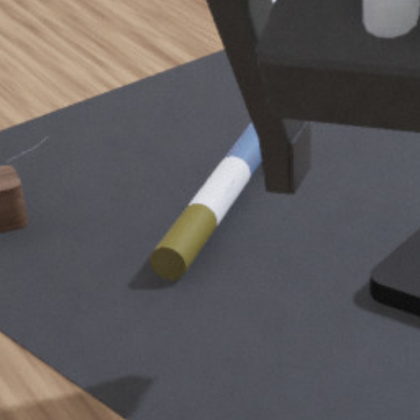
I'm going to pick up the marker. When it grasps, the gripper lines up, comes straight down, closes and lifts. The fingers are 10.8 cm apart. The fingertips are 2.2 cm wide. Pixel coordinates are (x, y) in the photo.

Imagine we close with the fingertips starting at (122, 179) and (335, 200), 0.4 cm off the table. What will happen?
It's held firmly, and lifts cleanly.
